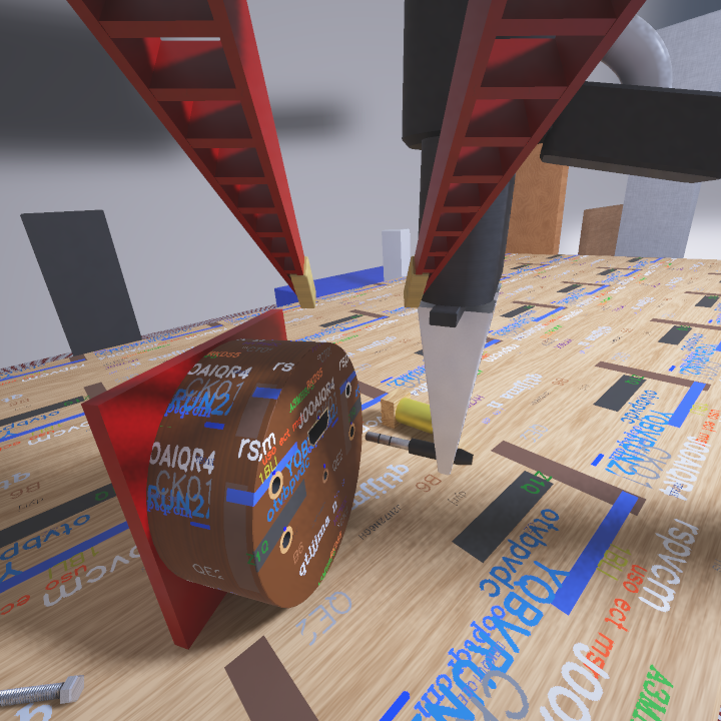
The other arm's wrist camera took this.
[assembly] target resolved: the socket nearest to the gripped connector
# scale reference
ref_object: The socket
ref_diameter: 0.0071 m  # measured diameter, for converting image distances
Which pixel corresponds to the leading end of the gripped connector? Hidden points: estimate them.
[366, 435]

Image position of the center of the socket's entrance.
[351, 431]

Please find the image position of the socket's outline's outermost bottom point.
[351, 437]

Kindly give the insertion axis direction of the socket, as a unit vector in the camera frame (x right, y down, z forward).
[-0.95, -0.05, 0.31]

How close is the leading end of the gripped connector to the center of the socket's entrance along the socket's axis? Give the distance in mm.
9.4 mm

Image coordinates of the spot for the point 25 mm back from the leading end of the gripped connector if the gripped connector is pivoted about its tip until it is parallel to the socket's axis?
[403, 440]

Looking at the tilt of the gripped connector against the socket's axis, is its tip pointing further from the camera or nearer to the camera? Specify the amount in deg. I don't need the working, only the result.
2 degrees further

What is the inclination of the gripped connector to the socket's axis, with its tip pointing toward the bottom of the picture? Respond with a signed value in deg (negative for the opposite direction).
-6

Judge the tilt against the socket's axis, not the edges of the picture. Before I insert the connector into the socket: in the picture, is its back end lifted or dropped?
Dropped
